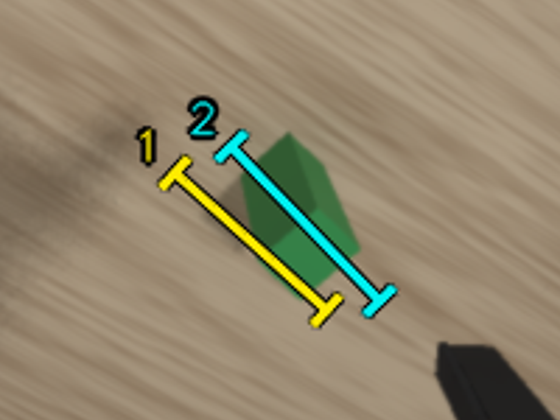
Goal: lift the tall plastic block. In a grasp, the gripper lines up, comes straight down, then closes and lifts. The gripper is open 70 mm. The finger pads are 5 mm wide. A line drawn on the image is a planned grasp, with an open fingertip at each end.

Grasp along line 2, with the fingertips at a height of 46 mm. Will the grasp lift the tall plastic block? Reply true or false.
true
